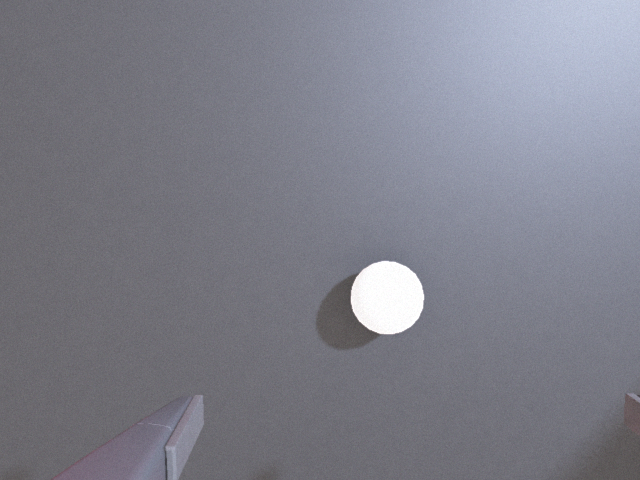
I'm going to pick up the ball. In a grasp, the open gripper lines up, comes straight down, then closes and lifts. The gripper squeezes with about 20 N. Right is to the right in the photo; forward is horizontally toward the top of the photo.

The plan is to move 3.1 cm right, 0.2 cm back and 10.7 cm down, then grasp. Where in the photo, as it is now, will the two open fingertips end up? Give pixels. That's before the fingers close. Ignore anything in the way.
[327, 302] and [545, 302]

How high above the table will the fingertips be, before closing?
1.9 cm

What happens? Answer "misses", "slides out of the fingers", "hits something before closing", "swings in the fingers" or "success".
success

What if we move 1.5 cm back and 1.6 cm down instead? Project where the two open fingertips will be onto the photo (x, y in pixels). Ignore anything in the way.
[219, 432] and [581, 431]

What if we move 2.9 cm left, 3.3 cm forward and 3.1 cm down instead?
[122, 251] and [464, 250]

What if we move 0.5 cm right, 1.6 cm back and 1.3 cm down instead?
[234, 443] and [605, 441]

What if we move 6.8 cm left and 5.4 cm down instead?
[40, 336] and [327, 335]

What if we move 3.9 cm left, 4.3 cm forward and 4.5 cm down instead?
[106, 211] and [420, 211]

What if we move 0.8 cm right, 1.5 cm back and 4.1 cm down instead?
[260, 394] and [566, 393]
